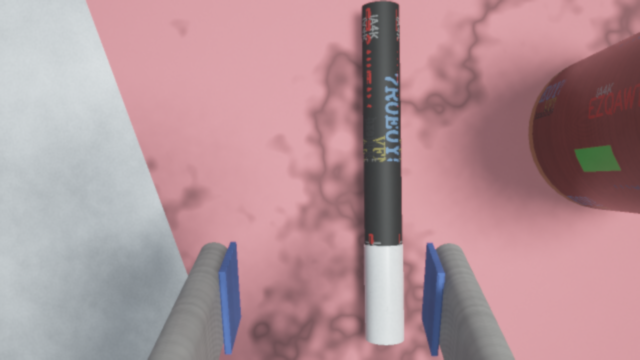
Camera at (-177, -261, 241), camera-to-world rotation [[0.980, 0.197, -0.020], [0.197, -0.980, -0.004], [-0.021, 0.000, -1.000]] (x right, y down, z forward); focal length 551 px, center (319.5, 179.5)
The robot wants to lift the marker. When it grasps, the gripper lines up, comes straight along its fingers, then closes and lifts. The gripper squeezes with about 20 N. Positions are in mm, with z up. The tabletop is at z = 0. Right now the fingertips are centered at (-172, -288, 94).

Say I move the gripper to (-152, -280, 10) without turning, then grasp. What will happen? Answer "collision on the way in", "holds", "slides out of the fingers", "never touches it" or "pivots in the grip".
holds
